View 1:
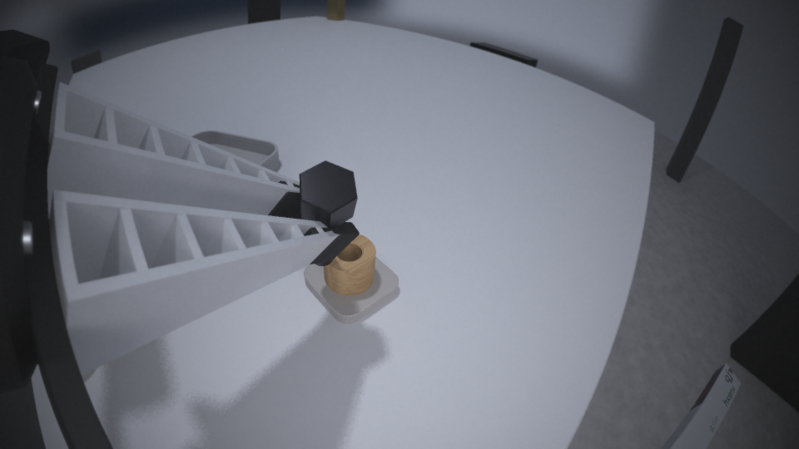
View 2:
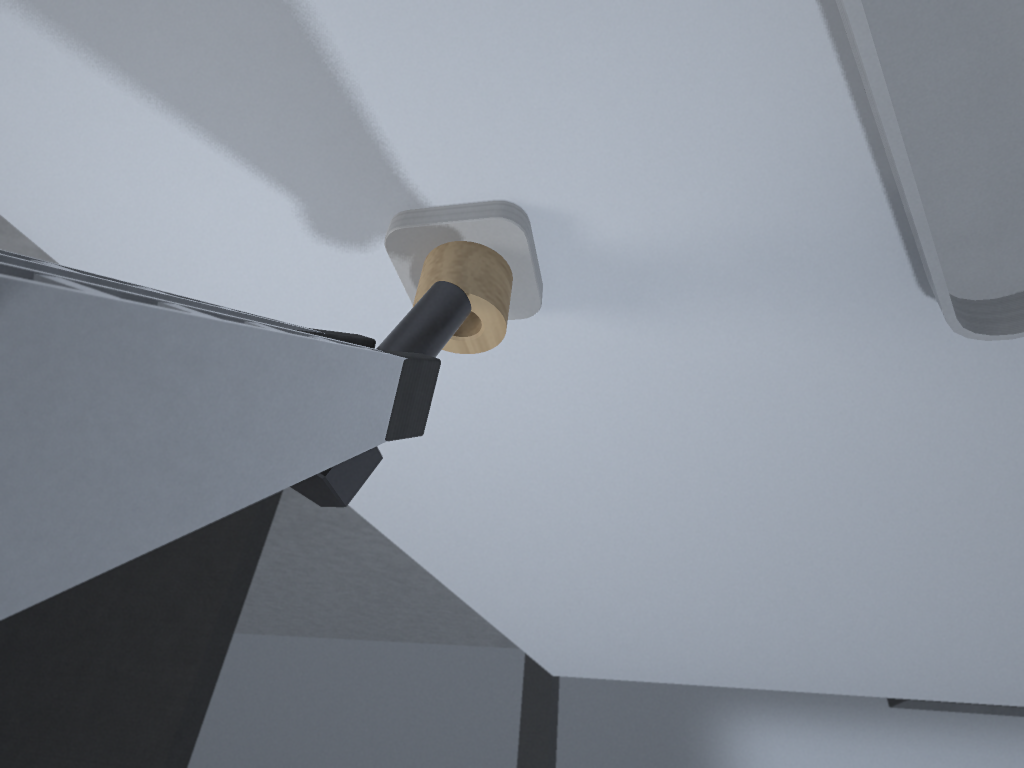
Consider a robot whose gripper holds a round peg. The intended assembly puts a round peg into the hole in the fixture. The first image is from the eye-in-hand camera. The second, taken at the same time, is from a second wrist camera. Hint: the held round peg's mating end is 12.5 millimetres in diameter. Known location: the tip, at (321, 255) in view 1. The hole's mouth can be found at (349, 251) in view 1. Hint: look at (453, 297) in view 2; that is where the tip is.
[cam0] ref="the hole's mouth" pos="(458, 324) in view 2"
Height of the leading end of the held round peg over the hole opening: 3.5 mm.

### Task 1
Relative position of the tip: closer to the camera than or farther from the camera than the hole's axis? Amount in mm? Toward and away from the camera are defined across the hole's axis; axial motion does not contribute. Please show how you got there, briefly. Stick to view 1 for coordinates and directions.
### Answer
View 1: tip at (321, 255), hole at (349, 251)
View 2: tip at (453, 297), hole at (458, 324)
Let g be the gap along the axis, d the offset away from view 1's camera, and s the offset to the right in view 1
s ≈ -14.3 mm
In view 1 it looks -2.4 mm out along the axis: 0.7 g + 0.71 d + 0.04 s = -2.4
In view 2 it looks -2.8 mm across the axis (right is positive): 0.98 d - 0.21 s = -2.8
Solving: g = 3.4 mm, d = -5.9 mm
Answer: closer, 5.9 mm
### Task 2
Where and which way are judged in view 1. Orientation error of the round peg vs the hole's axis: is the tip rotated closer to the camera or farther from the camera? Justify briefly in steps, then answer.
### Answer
If it were straight, the round peg would be seen about 44° from end-on
It's seen about 22° from end-on
Its back end leans 44 - 22 = 22° closer to the camera, so its tip points farther from the camera
Answer: farther
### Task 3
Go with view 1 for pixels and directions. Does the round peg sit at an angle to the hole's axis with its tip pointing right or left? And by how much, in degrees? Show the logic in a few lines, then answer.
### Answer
Tip at (321, 255)
50 mm back along its center line: (326, 204)
If it were straight, that would be at (316, 170)
The difference has a component of 10.2 px right
At about 2.53 px/mm, that's 10.2 / 2.53 = 4.0 mm
Its back end leans asin(4.0 / 50) = 5° that way, so its tip points left
Answer: left, 5°
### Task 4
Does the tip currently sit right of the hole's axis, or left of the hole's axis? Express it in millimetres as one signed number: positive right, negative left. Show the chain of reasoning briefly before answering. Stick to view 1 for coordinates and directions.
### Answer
Tip at (321, 255), hole at (349, 251)
Gap along the axis ≈ 3.5 mm
Pushed straight in, it lands at (322, 260)
Its miss has a component of 27.3 px left
Scale that way ≈ 1.91 px/mm
Offset = 27.3 / 1.91 = 14.3 mm
Answer: -14.3
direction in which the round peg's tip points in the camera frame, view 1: [-0.24, 0.46, 0.85]
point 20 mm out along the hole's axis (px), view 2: (448, 379)
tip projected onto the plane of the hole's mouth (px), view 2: (455, 288)
